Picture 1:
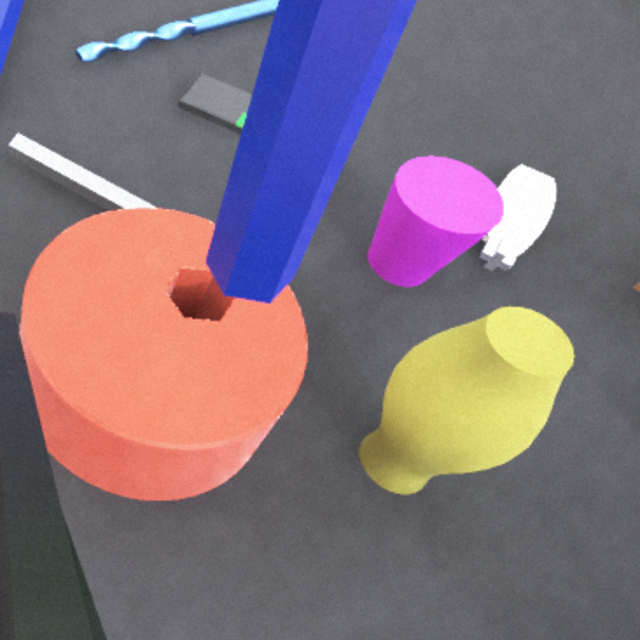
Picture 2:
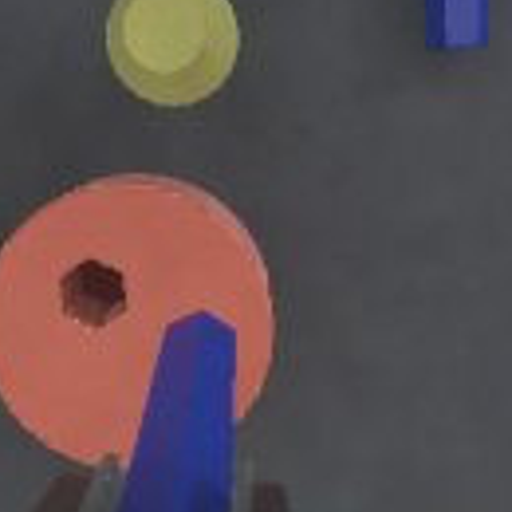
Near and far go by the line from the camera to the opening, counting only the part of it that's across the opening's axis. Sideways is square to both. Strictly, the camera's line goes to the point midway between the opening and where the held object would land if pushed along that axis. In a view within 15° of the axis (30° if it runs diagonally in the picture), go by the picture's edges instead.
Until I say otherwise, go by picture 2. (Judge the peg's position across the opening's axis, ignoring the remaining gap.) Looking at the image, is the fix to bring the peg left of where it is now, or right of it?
The fix is to bring it left.

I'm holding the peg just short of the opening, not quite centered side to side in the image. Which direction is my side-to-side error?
Rightward.

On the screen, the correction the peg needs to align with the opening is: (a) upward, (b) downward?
(a) upward

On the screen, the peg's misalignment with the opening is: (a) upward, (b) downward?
(b) downward

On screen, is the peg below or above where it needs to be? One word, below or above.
below

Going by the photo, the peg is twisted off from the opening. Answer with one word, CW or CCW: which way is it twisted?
CW

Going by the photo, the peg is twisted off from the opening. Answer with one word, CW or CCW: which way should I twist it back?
CCW

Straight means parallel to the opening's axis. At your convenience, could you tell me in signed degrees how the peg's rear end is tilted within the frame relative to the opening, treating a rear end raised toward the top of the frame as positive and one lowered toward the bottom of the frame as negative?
-4°
